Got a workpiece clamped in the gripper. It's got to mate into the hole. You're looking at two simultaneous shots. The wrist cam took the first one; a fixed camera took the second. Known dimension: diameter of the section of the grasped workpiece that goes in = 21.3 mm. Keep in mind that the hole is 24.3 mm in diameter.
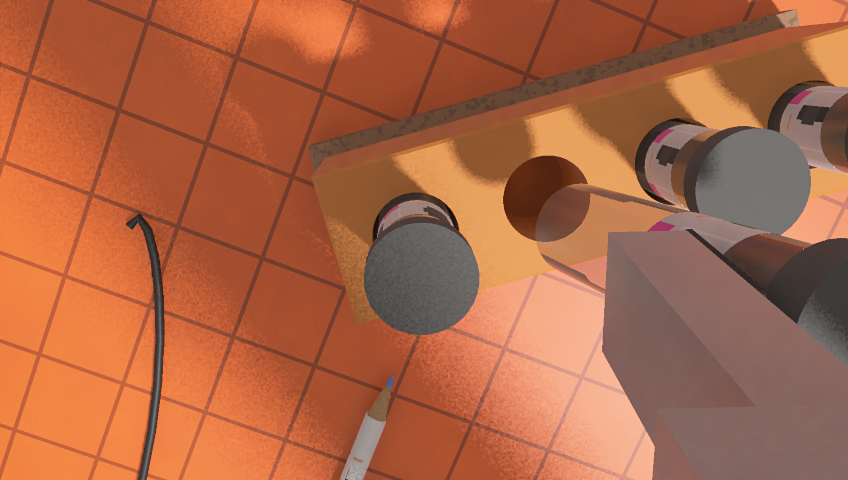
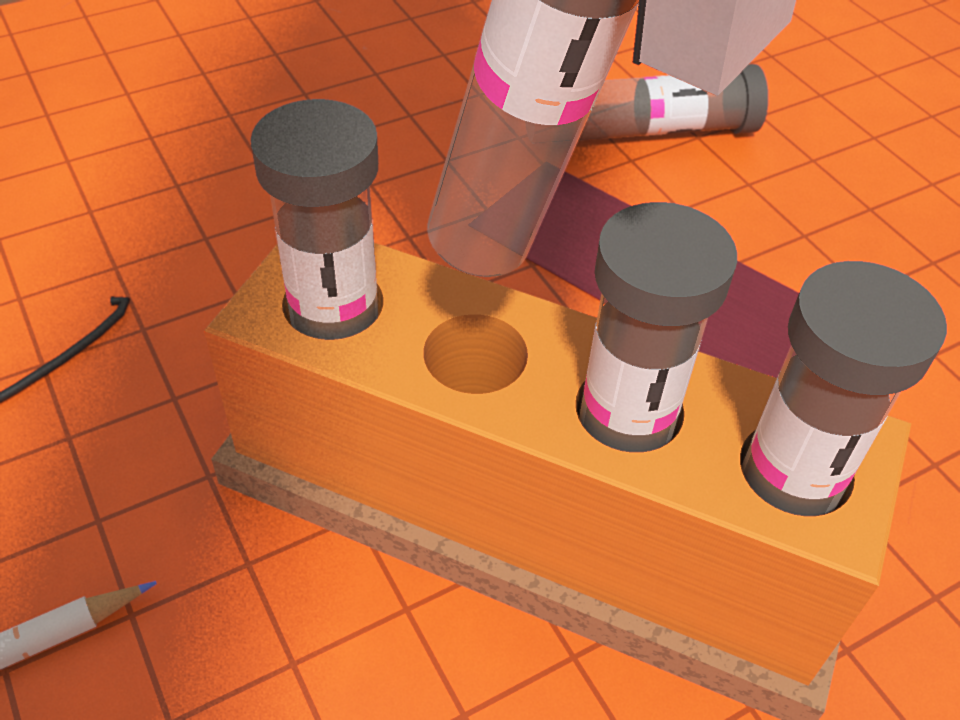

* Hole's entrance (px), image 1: [546, 199]
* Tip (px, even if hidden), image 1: [575, 228]
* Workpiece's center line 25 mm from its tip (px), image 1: [630, 249]
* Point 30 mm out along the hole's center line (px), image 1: [569, 218]
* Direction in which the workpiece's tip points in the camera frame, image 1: [-0.28, -0.19, 0.94]
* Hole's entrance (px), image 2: [475, 352]
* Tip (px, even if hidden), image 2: [478, 236]
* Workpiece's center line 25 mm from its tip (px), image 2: [508, 153]
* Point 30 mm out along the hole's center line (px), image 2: [479, 259]
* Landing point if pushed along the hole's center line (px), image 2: [473, 355]
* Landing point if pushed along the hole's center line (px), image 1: [547, 203]
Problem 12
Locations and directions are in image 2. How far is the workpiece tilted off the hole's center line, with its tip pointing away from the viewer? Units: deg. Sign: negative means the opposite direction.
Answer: 8
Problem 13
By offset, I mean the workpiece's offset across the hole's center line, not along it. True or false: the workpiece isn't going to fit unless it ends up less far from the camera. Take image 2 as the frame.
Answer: False
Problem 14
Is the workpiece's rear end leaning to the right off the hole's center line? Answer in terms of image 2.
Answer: Yes
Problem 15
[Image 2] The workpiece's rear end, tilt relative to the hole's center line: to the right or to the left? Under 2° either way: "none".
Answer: Right
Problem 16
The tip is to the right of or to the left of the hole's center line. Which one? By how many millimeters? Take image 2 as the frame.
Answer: Left, 0.6 mm
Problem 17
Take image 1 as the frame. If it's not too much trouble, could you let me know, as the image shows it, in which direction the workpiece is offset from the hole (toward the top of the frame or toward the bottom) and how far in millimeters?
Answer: Toward the bottom of the frame, 1.1 mm
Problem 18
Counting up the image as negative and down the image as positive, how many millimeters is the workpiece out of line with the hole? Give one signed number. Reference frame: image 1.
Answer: +1.1 mm
